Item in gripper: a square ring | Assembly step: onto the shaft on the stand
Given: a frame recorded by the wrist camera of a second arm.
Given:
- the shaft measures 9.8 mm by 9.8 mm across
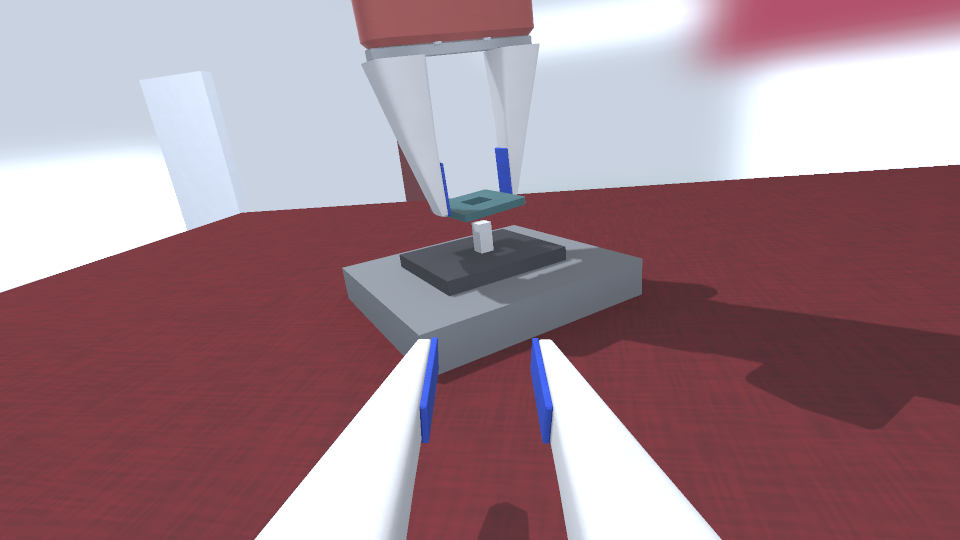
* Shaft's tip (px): (481, 222)
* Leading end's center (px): (477, 207)
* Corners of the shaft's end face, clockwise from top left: (471, 222), (483, 219), (490, 221), (478, 224)
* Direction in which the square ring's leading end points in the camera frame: [0.13, 0.92, 0.37]
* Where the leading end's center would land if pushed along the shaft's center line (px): (478, 222)
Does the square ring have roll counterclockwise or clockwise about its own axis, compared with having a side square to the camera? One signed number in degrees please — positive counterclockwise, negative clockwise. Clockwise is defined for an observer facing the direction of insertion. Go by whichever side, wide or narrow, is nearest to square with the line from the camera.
32
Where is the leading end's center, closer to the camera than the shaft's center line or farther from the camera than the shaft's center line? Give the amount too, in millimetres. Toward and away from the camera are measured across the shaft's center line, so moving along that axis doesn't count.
Unclear from this view: probably between 8.0 mm closer and 5.0 mm farther. I'd look again from closer, or from another side.
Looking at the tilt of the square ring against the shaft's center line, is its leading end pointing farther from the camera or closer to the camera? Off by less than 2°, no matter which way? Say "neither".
Farther
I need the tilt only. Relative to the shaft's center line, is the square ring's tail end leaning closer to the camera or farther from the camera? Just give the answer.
Closer
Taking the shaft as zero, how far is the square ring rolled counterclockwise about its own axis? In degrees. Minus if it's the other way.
3
